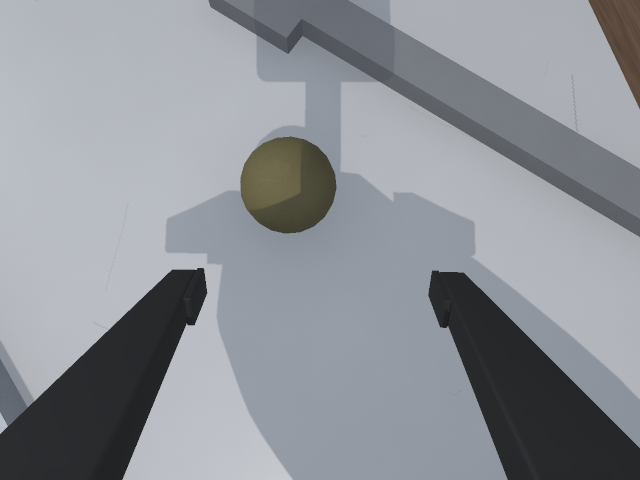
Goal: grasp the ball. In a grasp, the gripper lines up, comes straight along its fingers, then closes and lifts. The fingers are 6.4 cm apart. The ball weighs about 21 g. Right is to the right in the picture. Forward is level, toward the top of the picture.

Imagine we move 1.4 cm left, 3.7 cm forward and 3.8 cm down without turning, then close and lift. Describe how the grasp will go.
It slips out as the fingers close.

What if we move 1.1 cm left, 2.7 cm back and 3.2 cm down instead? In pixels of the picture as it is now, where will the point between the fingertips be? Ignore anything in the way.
(287, 368)

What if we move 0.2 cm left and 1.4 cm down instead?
(311, 286)

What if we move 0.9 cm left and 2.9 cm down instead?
(292, 290)

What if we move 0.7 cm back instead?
(317, 304)

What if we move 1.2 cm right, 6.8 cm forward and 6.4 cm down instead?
(344, 150)

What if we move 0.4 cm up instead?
(318, 279)
